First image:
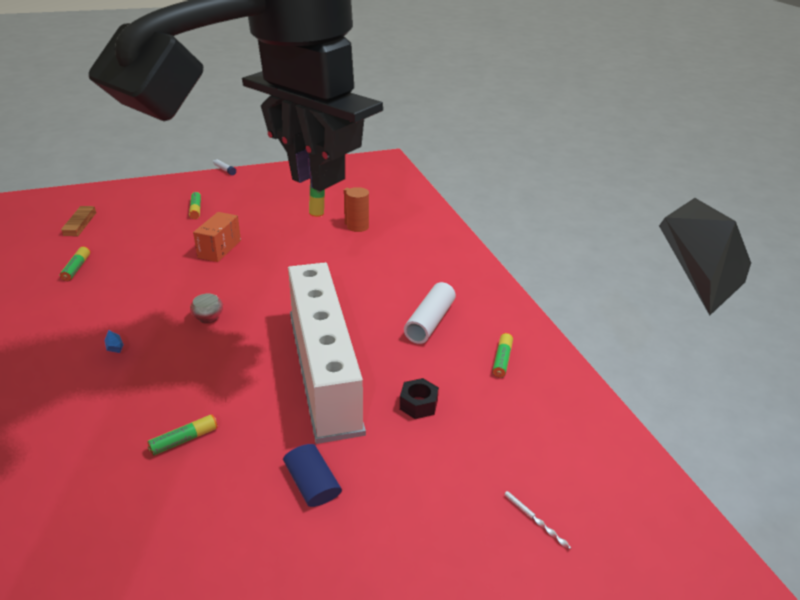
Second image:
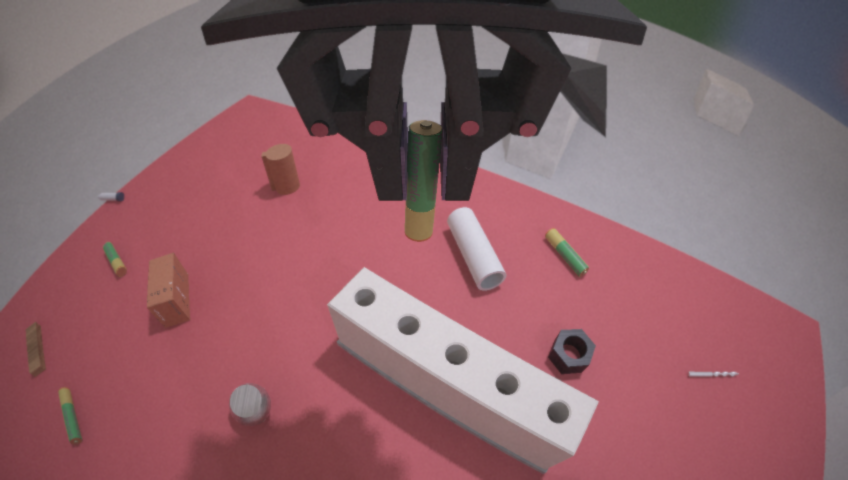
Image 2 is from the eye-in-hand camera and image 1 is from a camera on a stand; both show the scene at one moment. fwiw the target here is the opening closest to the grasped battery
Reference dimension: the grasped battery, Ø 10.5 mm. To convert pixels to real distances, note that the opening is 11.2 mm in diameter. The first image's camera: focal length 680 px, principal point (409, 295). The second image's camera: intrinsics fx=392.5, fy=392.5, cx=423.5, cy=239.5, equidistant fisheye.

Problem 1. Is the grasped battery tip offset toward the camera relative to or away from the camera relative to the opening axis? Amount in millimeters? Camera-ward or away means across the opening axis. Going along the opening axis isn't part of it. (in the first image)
Toward, 2.0 mm
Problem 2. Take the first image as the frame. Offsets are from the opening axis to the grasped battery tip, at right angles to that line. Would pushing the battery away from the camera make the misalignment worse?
No
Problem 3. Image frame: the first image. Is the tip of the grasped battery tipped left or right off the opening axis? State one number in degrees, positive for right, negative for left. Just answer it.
-4.6
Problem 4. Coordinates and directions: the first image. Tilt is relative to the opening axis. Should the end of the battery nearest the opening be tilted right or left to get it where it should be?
right
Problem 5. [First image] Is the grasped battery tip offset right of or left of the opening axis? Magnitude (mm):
Right, 4.1 mm
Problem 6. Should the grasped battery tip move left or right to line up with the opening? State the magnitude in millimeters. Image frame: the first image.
Left, 4.1 mm
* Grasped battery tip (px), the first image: (316, 213)
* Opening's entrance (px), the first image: (315, 292)
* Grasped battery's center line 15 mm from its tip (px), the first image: (317, 194)
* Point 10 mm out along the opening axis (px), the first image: (314, 281)
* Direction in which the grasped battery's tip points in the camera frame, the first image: [-0.11, 0.84, 0.53]
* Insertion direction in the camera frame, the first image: [-0.03, 0.82, 0.57]
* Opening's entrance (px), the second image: (408, 324)
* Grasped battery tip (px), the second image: (418, 232)
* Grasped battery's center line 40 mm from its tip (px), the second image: (425, 138)
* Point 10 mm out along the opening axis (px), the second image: (408, 314)
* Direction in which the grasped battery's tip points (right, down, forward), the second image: [-0.06, 0.71, 0.70]
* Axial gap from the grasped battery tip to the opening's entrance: 67.9 mm
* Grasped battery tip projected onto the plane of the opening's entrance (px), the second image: (416, 321)
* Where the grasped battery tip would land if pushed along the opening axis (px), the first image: (320, 294)
